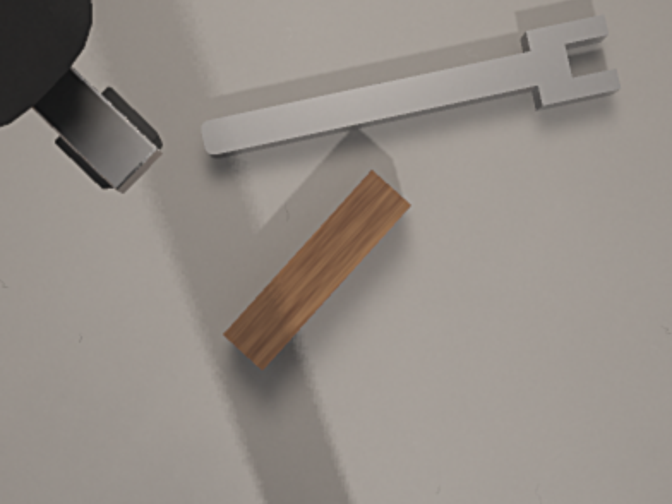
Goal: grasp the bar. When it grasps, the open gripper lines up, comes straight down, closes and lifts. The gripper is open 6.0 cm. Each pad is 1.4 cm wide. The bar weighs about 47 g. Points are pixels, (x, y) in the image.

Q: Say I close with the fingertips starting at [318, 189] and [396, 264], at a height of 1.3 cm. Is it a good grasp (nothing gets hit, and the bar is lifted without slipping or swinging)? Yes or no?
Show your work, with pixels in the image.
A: Way in: clear.
The fingers overlap it by 0.9 cm from their tips.
Width at the pads: 2.8 cm
Once gripped, the pads press on it head-on.
Weight: about 47 g
Center of mass: [317, 270], 3.3 cm horizontally from the middle of where it's gripped
The pads can hold that.
Answer: Yes
